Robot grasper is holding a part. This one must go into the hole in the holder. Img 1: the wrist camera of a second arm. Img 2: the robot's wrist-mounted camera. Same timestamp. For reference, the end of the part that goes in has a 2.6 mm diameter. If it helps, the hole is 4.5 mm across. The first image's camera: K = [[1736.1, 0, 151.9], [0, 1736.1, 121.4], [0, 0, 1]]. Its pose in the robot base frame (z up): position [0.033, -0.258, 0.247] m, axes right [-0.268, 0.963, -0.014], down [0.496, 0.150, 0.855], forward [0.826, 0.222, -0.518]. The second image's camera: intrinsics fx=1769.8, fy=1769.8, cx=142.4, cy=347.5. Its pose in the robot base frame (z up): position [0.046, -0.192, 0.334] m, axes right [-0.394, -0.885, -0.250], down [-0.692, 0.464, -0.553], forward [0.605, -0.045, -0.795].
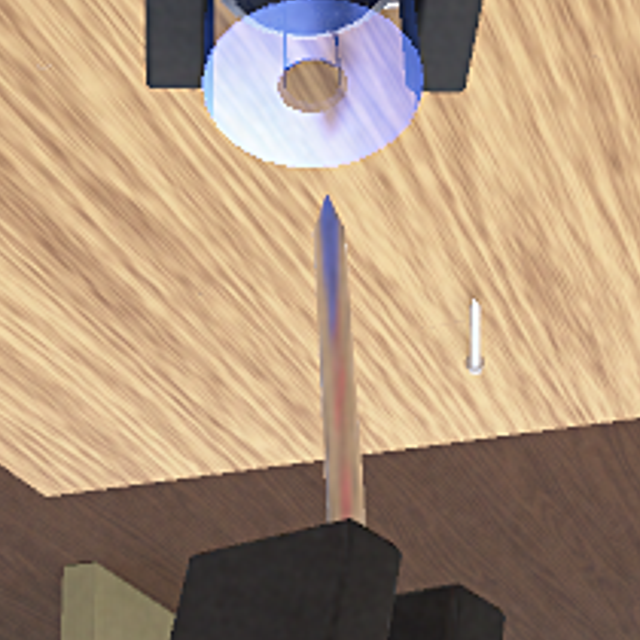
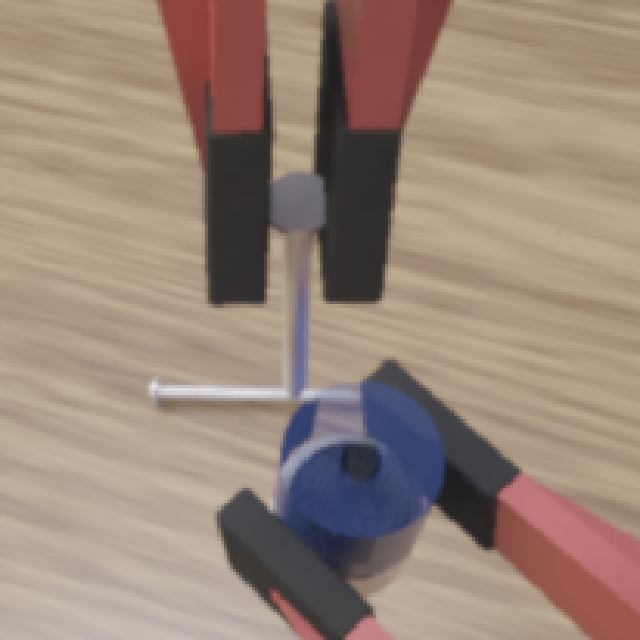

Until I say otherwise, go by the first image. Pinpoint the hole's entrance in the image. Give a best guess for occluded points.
(312, 86)
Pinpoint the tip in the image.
(327, 196)
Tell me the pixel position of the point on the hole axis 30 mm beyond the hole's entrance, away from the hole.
(326, 371)
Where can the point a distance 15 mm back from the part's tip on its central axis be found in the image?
(335, 340)
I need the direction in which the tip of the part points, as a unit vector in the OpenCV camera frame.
[0.03, -0.69, 0.72]
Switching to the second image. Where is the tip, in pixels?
(294, 398)
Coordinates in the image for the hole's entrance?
(362, 458)
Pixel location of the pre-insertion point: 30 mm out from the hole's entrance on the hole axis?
(392, 354)
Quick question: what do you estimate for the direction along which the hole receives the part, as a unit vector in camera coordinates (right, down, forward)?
[0.02, 0.37, 0.93]
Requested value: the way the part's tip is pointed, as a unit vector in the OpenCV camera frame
[0.07, 0.40, 0.91]
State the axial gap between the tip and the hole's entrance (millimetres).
3.3
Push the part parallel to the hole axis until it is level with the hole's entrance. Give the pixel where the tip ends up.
(293, 409)
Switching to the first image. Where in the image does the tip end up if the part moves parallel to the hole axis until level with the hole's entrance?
(325, 169)
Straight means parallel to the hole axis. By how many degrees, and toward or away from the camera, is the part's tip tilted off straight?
3 degrees, toward the camera.
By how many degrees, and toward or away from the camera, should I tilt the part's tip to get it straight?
3 degrees, away from the camera.
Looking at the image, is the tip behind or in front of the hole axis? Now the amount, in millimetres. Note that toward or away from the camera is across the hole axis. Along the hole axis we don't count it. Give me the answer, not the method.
9.0 mm behind
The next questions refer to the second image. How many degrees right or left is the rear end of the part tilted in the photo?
3° left.
